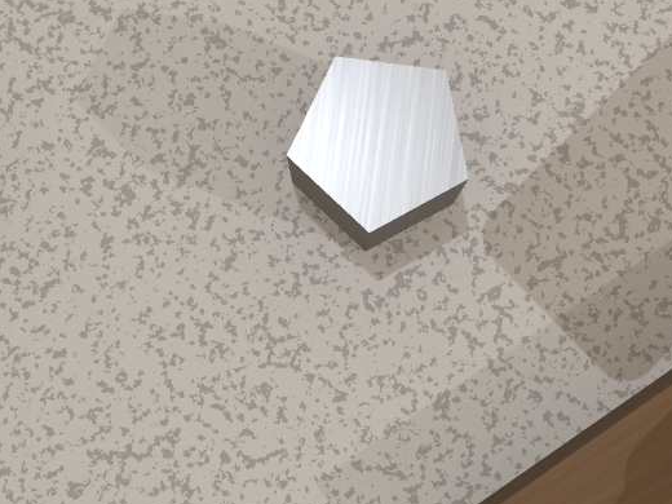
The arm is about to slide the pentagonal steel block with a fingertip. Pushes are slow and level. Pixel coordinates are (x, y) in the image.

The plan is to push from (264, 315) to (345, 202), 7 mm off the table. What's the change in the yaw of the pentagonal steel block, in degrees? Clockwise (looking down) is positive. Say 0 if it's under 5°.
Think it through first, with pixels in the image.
In the image, it goes mostly up.
The center of mass is at (378, 153). Projected to the push's height, it's at (377, 162).
The push's line passes through the center of mass.
Pushing up, through the center of mass, slides it with almost no turn.
Answer: 0
